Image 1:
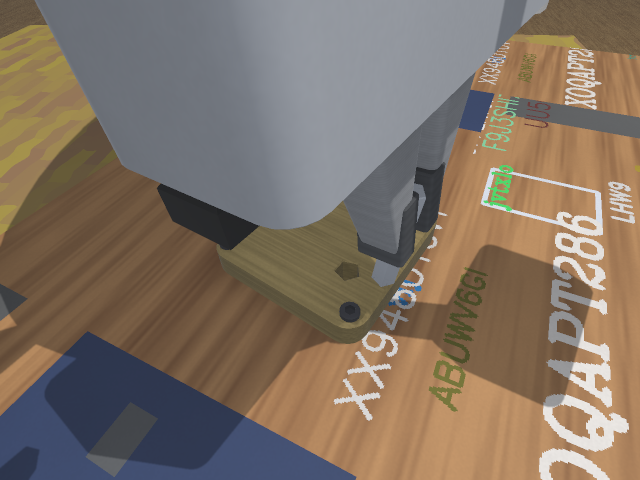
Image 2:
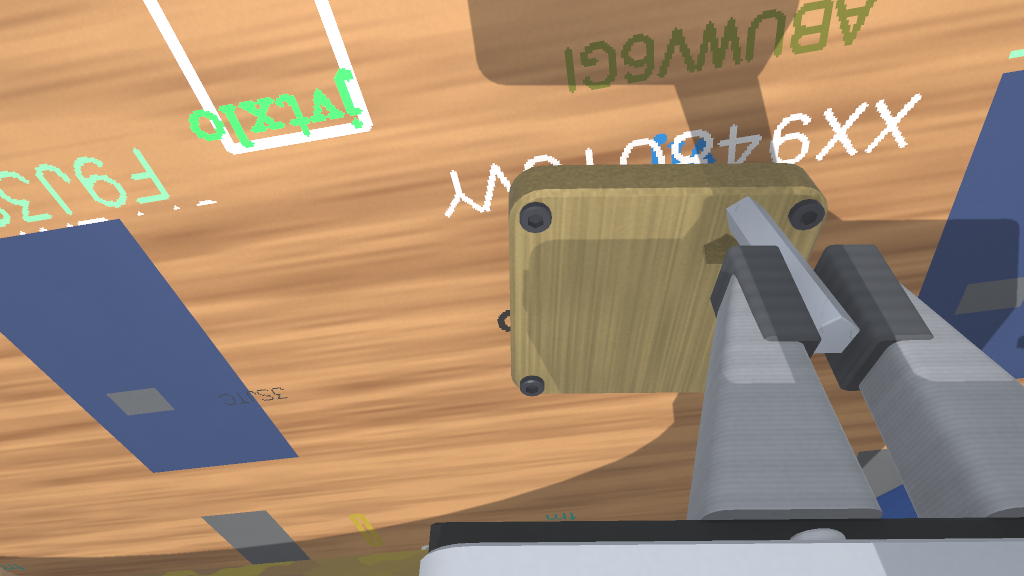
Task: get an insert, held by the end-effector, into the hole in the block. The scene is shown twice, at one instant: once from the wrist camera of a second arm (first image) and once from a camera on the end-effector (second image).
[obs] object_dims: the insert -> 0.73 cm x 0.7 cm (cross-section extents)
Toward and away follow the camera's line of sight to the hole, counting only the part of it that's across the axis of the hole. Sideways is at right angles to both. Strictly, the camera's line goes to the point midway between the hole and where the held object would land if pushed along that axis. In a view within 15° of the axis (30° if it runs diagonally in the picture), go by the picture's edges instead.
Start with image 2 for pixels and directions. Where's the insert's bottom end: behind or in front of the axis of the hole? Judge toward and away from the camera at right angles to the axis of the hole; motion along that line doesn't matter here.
In front
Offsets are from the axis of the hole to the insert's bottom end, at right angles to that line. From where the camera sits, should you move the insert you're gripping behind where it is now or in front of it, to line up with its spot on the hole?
Behind
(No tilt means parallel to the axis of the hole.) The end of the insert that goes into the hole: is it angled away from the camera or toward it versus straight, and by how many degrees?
Away from the camera, 5°
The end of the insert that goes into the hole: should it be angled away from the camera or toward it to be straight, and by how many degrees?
Toward the camera, 5°
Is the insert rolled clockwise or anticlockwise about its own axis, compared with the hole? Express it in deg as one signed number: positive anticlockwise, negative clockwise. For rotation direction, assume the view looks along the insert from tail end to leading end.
0
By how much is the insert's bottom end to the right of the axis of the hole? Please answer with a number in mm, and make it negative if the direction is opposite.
6.8
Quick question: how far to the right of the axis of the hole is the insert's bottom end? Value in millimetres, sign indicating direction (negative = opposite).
6.8
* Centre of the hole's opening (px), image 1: (347, 269)
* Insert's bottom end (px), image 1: (383, 277)
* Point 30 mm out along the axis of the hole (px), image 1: (351, 202)
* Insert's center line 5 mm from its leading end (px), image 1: (386, 268)
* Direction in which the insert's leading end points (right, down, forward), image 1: [-0.06, 0.65, 0.76]
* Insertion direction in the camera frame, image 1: [0.02, 0.70, 0.72]
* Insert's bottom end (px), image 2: (743, 213)
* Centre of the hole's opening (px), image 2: (722, 251)
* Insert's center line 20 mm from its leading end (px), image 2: (783, 269)
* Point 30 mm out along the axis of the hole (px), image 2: (770, 355)
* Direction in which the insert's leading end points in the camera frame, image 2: [-0.01, -0.57, 0.82]
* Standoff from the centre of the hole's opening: 4.6 mm
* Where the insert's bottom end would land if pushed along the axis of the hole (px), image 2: (736, 200)
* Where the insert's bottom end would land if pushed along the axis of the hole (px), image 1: (381, 286)
